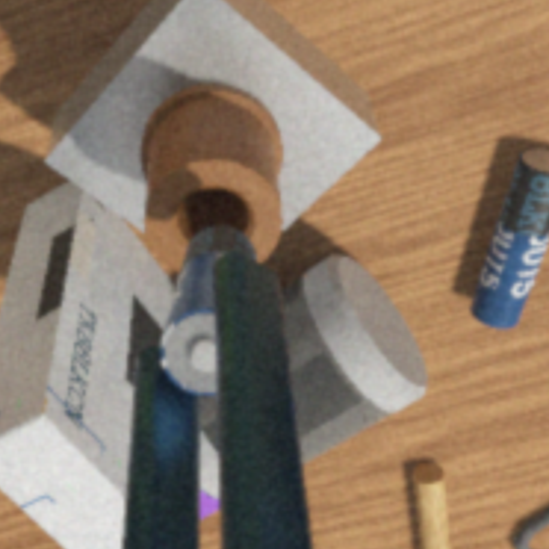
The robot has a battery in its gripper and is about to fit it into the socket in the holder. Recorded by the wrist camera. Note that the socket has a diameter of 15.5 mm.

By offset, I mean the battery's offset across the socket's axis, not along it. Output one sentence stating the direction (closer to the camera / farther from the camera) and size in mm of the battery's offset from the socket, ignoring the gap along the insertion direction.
The battery is 1.7 mm closer to the camera.

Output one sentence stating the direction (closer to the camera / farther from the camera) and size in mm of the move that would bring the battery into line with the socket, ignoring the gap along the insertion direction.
Move it 1.7 mm farther from the camera.

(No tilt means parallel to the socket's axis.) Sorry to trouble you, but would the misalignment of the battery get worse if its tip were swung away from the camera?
Yes

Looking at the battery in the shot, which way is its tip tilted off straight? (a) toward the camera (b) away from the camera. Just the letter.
b

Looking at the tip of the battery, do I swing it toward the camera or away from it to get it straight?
Toward

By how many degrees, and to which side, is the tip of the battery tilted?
3° to the right

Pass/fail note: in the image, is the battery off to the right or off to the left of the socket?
Off to the right
